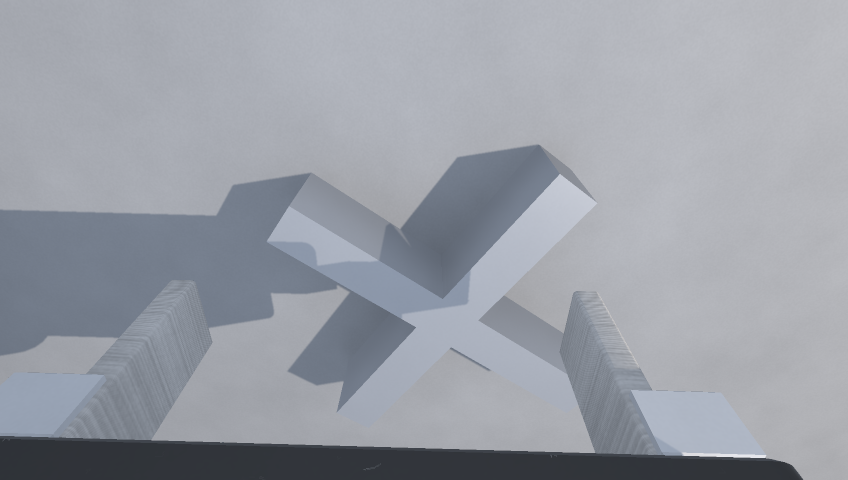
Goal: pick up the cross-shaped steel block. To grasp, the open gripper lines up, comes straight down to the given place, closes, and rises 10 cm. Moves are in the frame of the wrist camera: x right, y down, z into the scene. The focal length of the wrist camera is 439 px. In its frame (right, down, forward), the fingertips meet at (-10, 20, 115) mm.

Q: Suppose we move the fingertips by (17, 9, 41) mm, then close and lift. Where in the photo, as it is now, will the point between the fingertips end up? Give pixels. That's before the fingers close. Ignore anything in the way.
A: (443, 321)

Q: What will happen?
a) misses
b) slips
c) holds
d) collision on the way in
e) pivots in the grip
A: c

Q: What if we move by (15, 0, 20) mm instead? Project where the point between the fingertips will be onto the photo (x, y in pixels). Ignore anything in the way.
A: (439, 304)

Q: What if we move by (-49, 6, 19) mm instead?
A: (231, 322)

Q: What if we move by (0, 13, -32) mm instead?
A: (370, 414)

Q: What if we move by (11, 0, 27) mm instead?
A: (425, 300)

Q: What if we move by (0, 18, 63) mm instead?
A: (399, 332)

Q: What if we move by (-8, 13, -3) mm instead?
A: (353, 365)

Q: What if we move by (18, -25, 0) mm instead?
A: (454, 221)

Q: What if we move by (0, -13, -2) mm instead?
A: (385, 267)
